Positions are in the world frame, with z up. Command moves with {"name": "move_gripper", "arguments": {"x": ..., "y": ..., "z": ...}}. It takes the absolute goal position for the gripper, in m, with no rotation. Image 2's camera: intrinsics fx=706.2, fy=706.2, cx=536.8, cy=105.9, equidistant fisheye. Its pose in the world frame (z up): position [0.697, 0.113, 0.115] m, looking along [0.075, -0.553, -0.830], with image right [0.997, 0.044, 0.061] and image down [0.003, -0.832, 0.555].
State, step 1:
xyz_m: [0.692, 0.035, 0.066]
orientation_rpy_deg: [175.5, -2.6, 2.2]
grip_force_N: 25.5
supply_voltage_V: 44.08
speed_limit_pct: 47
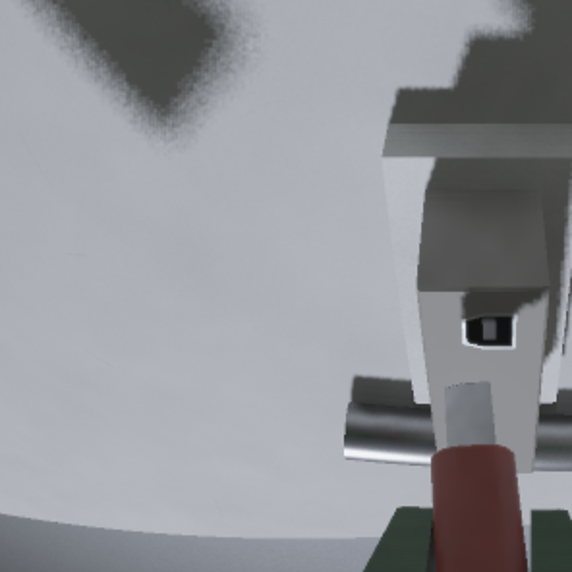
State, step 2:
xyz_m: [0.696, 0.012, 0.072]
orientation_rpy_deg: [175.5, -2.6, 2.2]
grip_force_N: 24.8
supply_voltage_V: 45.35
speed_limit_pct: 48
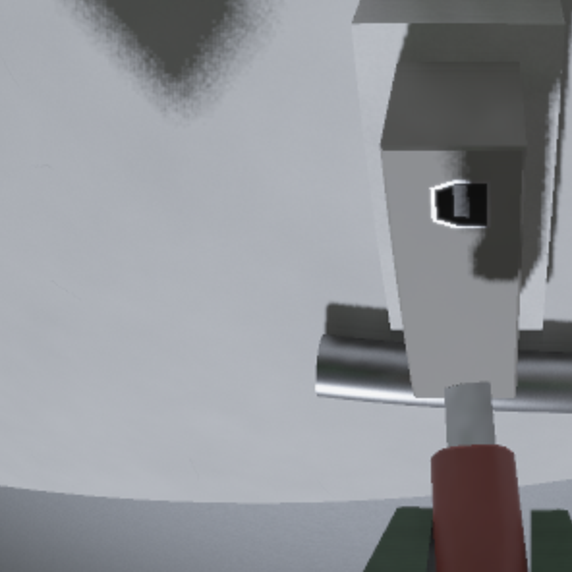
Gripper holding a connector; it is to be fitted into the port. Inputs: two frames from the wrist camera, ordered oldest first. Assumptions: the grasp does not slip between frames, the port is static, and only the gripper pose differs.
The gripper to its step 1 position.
{"name": "move_gripper", "arguments": {"x": 0.692, "y": 0.035, "z": 0.066}}
